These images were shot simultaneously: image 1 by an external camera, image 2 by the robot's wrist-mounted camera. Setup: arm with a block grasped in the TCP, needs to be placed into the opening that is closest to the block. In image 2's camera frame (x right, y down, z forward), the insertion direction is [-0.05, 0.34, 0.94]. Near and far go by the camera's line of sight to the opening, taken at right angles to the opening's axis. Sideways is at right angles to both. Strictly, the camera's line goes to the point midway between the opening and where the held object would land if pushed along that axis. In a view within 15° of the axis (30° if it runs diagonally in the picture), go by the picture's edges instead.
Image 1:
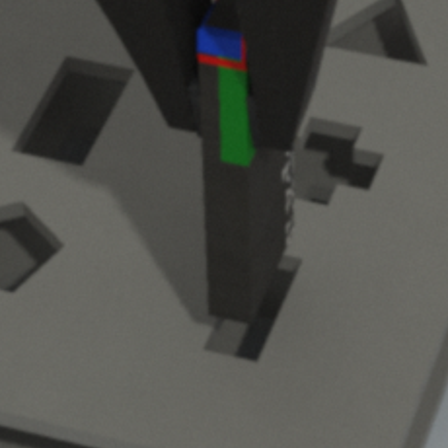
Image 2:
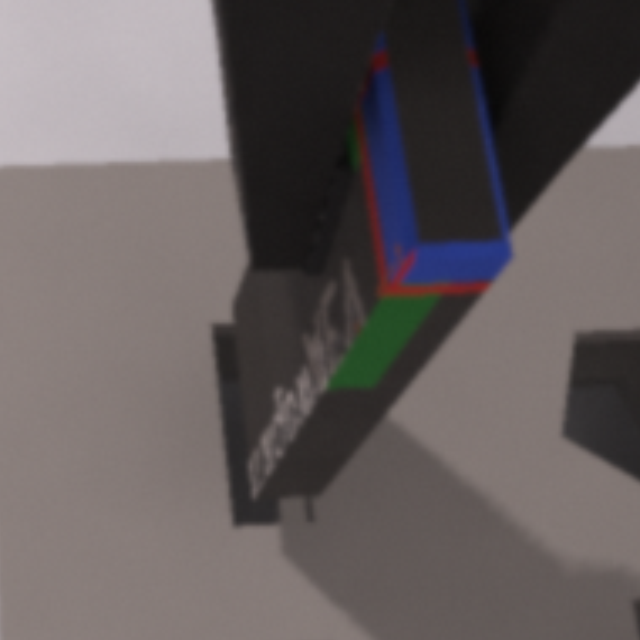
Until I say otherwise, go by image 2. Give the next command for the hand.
It's lined up and straight, so push it straight in.

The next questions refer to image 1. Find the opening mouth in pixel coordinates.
x=253, y=303

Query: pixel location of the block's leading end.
x=252, y=275

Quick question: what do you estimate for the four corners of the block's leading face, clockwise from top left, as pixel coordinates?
x=255, y=229, x=288, y=236, x=248, y=323, x=214, y=316

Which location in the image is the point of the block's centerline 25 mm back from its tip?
x=250, y=183

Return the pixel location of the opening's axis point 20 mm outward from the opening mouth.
x=251, y=232

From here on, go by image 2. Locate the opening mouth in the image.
x=261, y=420

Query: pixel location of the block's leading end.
x=273, y=400

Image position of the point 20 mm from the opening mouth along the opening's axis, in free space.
x=290, y=368

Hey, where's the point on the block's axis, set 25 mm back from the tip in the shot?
x=312, y=328

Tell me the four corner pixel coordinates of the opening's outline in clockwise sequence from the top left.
x=211, y=324, x=288, y=320, x=314, y=522, x=233, y=526

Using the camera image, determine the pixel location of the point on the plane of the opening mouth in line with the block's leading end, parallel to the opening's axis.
x=262, y=420

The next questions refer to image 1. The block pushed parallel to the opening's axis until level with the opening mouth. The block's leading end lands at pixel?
x=252, y=303

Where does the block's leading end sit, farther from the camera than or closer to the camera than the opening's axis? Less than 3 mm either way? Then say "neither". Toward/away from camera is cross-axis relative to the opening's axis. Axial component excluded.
neither

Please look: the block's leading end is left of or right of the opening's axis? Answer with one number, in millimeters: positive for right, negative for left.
-0.2
